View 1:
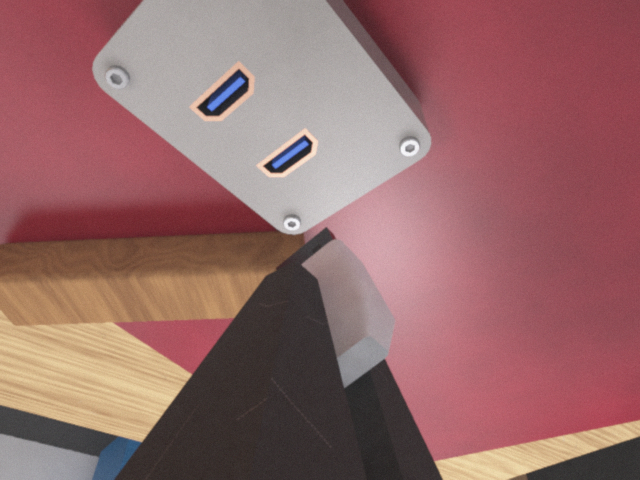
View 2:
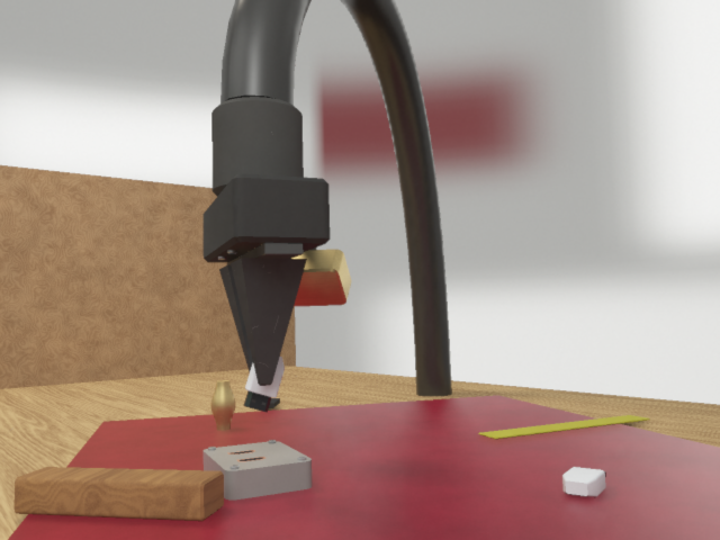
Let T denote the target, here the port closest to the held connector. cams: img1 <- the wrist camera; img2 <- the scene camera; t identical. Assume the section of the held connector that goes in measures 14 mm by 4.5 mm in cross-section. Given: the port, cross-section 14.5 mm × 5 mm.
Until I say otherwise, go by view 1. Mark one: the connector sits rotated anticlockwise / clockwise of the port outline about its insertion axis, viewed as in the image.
clockwise
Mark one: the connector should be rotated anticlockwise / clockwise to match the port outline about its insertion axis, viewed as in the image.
anticlockwise
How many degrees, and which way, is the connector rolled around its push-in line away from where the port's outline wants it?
4° clockwise.
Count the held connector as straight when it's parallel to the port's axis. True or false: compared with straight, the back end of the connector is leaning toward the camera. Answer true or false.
true
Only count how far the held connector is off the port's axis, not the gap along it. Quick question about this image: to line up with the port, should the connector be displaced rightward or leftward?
It should be displaced leftward.
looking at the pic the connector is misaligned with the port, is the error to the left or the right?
to the right
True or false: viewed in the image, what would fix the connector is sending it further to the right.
False
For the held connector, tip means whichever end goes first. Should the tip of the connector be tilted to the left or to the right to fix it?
The tip should be tilted to the right.
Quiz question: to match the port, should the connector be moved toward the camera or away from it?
Toward it
